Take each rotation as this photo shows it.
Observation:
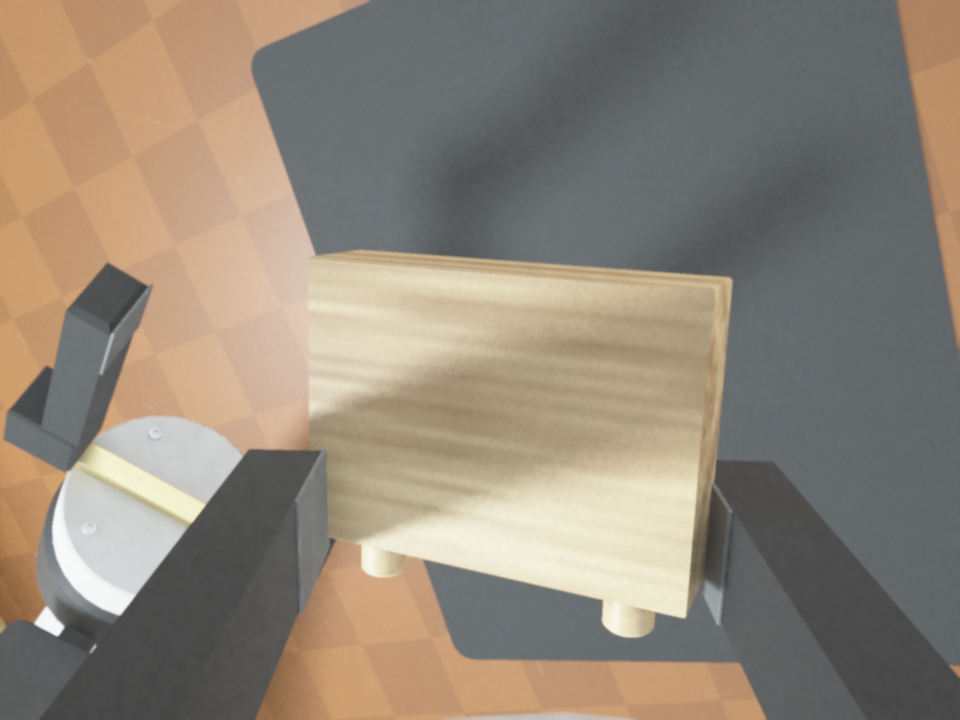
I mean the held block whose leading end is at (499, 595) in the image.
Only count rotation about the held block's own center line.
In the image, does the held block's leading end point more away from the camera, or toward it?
Away

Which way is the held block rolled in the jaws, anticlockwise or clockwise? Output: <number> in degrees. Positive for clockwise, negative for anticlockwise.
+23

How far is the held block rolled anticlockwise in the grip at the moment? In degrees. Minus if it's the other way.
-23
